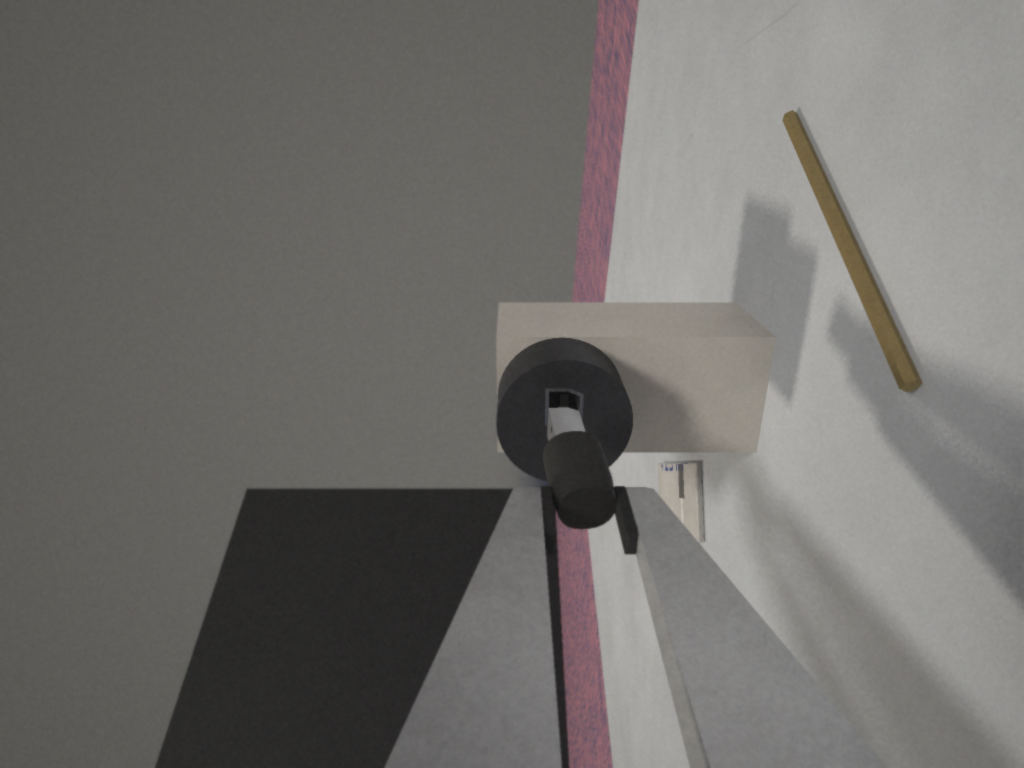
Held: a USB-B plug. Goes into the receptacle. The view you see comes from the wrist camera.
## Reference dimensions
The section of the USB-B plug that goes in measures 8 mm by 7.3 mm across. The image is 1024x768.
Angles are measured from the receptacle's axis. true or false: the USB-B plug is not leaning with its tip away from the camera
true
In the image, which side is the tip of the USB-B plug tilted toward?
Left
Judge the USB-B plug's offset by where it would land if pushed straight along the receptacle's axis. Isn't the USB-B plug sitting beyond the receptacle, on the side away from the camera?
No
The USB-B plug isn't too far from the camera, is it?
No, it isn't.
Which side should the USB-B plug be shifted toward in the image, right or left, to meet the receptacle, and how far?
Right, 0.9 mm
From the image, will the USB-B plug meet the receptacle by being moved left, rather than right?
No
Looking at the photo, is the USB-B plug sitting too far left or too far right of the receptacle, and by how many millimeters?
Too far left, 0.9 mm
